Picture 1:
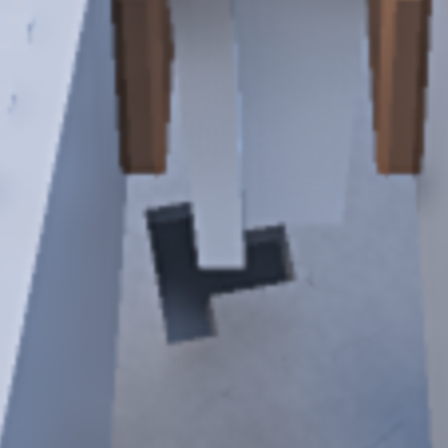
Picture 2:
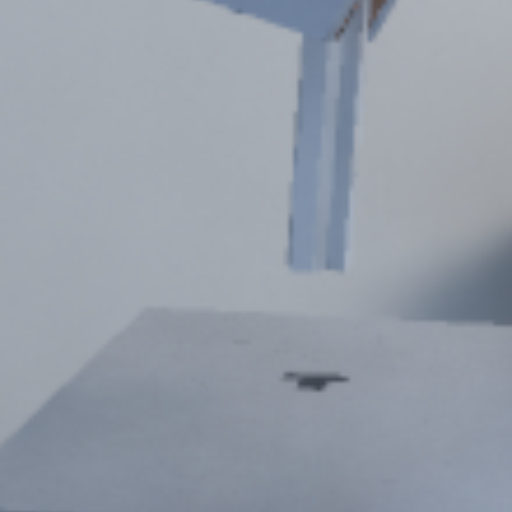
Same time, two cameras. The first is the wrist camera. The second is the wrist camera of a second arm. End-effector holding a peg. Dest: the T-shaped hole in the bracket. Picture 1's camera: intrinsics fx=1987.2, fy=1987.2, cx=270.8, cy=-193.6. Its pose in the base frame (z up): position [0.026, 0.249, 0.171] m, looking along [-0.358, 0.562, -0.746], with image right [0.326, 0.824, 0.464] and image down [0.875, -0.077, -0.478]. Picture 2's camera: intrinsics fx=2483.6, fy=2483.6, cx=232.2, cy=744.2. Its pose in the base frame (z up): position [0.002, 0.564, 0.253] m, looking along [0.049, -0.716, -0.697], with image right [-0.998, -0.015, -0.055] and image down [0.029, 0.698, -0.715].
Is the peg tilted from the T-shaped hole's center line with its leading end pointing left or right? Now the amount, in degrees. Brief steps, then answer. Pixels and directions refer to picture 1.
Leading end at (271,197)
20 mm back along its center line: (271,59)
If it were straight, that would be at (311,67)
The difference has a component of 40.7 px left
At about 22.56 px/mm, that's 40.7 / 22.56 = 1.8 mm
Its rear end leans asin(1.8 / 20) = 5° that way, so its leading end points right
=> Right, 5°
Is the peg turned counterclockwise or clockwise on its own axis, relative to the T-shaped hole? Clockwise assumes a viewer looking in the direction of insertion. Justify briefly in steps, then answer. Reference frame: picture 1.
Across its leading end, its midline runs from (200,197) to (341,197)
Matched to the T-shaped hole, that would run from (201,211) to (340,183)
So it's rolled about 11° clockwise
=> Clockwise
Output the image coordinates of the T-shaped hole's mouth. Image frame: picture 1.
(223,264)
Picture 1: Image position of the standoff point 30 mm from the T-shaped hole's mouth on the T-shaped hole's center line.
(267,96)
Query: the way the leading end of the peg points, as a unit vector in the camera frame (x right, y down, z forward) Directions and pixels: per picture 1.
[0.00, 0.48, 0.88]
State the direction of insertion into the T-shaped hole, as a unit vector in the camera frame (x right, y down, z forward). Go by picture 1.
[-0.09, 0.46, 0.88]
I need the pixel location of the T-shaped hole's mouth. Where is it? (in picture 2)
(313,382)
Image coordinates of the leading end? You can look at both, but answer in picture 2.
(311,269)
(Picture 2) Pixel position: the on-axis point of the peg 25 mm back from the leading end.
(326,57)
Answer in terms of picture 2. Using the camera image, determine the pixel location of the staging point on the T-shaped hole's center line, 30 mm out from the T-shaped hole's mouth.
(319,136)
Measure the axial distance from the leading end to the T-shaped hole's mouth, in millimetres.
14.3 mm
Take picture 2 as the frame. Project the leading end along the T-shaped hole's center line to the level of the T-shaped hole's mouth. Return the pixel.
(308,384)
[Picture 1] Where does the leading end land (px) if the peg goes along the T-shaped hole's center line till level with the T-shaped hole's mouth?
(250,266)
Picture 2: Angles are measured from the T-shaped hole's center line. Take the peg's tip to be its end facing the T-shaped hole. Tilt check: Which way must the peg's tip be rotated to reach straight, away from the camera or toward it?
The tip must be rotated 4° away from the camera.
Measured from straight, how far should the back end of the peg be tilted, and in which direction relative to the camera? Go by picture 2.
4°, toward the camera
